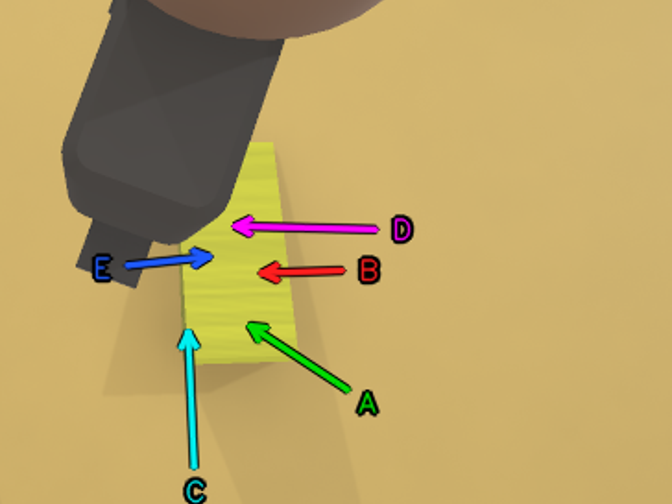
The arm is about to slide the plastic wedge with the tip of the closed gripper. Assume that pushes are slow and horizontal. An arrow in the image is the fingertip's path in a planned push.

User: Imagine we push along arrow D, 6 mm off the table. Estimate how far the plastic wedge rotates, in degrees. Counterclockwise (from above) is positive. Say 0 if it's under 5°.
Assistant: 32
